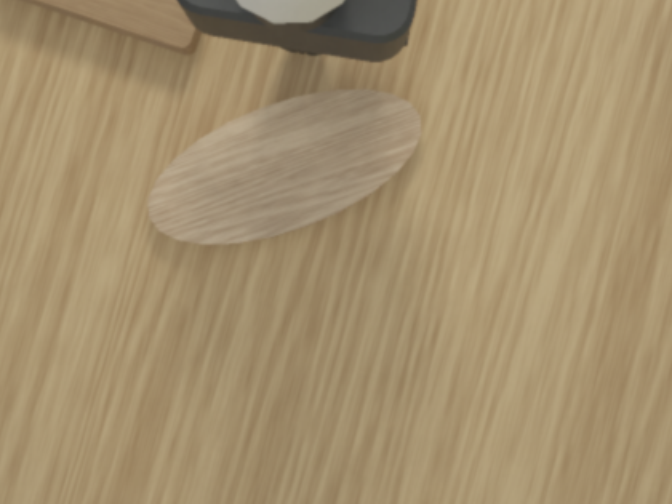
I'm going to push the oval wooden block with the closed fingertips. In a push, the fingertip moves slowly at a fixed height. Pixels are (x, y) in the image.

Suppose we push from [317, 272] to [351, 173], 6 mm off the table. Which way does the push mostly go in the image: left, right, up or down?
up

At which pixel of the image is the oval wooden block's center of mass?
[285, 167]

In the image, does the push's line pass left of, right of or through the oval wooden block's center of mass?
Right of it

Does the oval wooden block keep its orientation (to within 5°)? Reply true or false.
false
